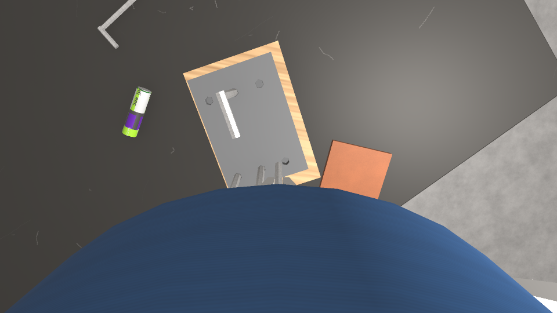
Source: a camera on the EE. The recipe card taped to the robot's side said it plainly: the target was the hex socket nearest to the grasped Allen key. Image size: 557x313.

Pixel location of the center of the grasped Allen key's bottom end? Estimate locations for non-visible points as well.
[278, 165]

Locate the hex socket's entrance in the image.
[285, 161]

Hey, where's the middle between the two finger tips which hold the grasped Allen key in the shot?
[278, 188]

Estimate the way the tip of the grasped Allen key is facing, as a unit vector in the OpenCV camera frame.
[0.00, -0.23, 0.97]

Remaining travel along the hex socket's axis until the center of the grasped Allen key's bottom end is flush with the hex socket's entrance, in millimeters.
Can't tell exactly when looking along the axis: roughly 2 to 26 mm. A side view would settle it.

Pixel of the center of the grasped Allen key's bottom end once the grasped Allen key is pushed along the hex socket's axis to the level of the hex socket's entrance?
[277, 158]

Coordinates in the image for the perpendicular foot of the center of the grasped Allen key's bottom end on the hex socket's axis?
[286, 168]

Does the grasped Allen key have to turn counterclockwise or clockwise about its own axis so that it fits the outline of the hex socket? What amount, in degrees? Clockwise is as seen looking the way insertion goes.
Can't tell exactly from this view: probably between 11° counterclockwise and 47° counterclockwise. I'd look again from closer, or from another side.

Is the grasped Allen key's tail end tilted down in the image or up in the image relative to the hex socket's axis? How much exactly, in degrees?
0°

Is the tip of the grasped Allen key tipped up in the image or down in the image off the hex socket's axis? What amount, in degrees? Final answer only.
0°

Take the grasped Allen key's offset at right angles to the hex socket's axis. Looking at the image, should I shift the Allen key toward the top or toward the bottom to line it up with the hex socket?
Shift it toward the bottom of the image.

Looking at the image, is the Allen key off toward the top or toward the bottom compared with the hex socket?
It's off toward the top of the image.
